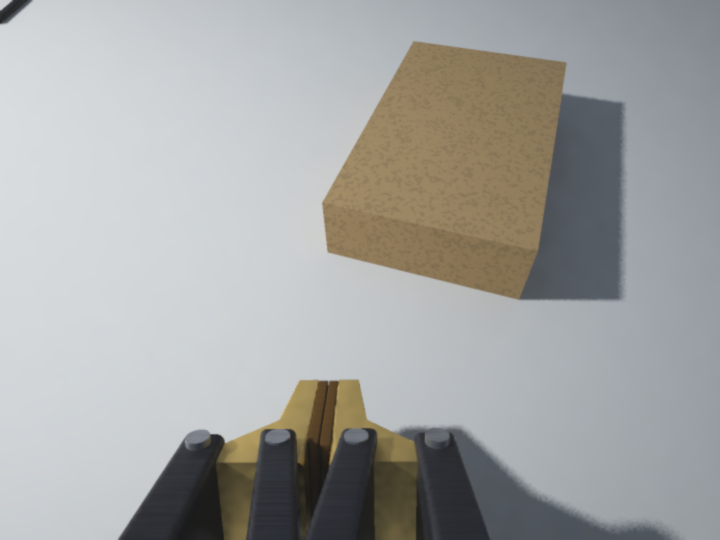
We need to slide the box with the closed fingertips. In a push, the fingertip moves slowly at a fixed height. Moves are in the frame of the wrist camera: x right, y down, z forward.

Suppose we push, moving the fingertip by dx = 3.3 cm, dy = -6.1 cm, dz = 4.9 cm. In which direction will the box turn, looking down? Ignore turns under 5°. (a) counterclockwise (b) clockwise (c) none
c

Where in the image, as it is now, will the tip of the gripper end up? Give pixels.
(433, 197)

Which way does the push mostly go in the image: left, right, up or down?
up

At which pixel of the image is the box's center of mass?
(457, 149)

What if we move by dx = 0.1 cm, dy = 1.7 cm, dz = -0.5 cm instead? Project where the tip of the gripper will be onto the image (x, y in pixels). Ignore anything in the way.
(332, 493)

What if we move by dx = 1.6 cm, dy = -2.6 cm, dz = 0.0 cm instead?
(395, 312)

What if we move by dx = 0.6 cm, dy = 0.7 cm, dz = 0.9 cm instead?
(356, 432)

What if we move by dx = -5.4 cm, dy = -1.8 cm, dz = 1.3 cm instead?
(134, 334)

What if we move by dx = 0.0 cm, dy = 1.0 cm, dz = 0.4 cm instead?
(331, 450)
